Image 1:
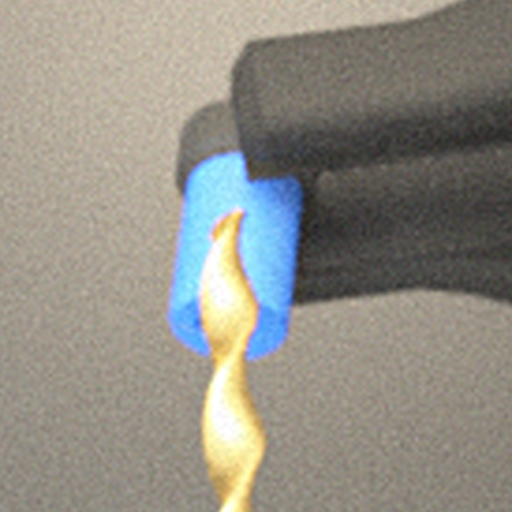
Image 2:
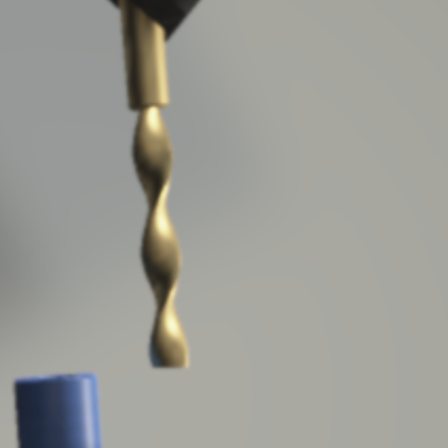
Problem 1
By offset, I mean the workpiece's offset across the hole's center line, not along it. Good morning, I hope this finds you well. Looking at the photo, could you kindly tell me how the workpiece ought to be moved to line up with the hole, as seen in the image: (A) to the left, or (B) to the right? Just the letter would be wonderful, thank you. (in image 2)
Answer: A
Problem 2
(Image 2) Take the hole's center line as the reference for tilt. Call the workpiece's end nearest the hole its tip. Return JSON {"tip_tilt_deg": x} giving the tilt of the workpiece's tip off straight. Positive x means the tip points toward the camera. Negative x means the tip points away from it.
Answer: {"tip_tilt_deg": -7}
